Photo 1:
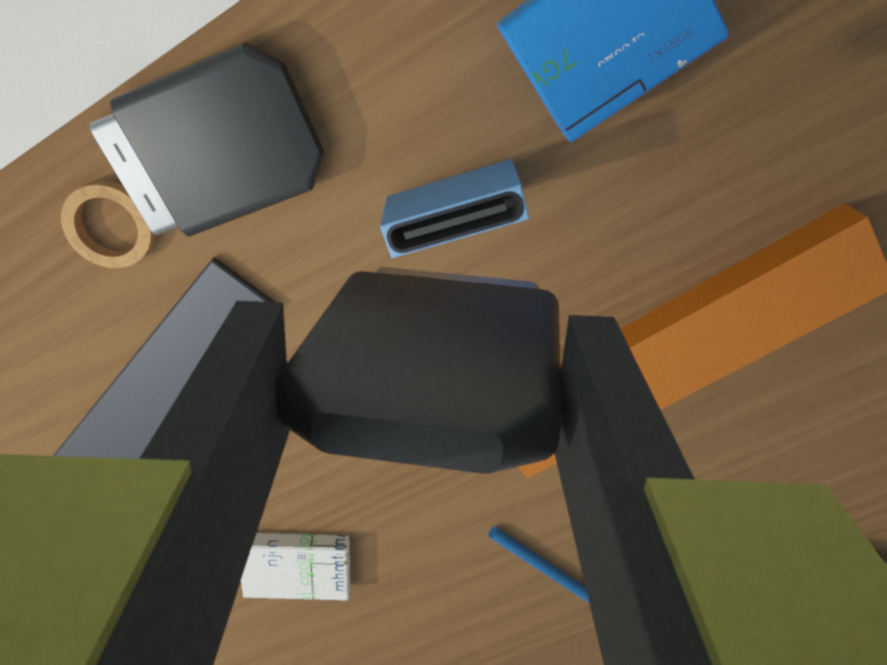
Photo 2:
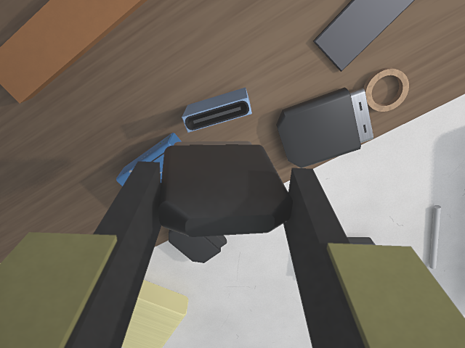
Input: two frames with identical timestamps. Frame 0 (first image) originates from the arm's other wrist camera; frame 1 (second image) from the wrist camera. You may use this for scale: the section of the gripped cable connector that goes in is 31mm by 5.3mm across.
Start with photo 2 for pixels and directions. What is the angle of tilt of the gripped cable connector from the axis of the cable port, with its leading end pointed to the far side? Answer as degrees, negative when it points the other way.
-0.5
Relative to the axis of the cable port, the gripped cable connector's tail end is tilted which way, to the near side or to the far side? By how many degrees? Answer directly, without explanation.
Far side, 0.5°
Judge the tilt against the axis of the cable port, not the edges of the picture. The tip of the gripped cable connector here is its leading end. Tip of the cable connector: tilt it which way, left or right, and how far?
8.5° to the right
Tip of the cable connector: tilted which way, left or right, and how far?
8.5° to the left
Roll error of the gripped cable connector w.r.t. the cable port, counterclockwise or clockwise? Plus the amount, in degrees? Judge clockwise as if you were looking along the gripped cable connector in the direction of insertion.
Clockwise, 19.7°
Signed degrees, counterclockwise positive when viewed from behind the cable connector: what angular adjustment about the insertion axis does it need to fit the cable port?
+19.7
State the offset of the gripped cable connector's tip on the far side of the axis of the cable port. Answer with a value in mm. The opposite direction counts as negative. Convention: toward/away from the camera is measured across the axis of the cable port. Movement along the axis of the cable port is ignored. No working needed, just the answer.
1.0
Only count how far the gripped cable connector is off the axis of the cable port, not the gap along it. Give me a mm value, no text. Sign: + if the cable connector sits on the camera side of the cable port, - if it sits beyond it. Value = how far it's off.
-1.0
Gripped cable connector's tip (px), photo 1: (456, 287)
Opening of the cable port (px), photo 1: (454, 222)
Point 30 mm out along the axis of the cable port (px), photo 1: (457, 273)
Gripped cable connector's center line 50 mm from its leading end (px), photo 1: (405, 443)
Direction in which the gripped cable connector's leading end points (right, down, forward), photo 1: [0.14, -0.43, 0.89]
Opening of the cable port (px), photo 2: (216, 115)
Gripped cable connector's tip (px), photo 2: (213, 147)
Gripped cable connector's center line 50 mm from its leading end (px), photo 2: (230, 225)
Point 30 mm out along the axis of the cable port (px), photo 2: (213, 136)
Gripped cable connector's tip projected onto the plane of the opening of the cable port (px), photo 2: (217, 117)
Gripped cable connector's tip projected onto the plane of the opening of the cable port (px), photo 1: (452, 218)
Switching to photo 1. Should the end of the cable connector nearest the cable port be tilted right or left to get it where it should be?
left
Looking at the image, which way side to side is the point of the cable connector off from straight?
Right
